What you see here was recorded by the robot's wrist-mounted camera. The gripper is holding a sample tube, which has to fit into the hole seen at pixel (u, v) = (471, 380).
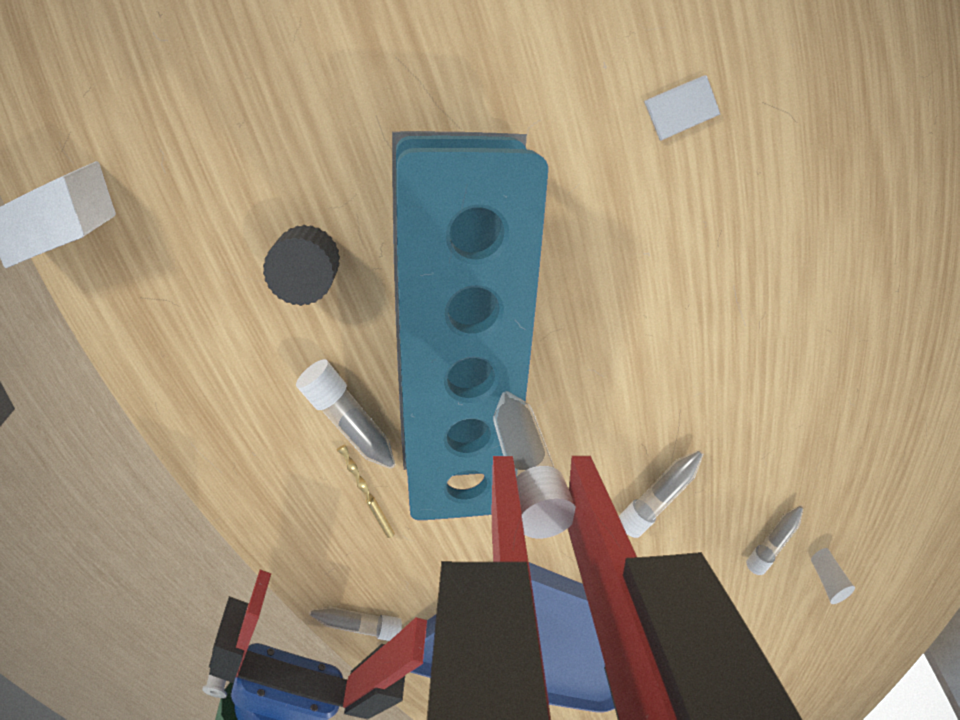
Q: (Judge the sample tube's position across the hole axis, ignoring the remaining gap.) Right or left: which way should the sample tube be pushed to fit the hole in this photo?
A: It should be pushed to the left.
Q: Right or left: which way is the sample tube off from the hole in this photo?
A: It's off to the right.
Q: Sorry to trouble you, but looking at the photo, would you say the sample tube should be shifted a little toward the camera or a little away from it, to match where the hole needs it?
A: toward
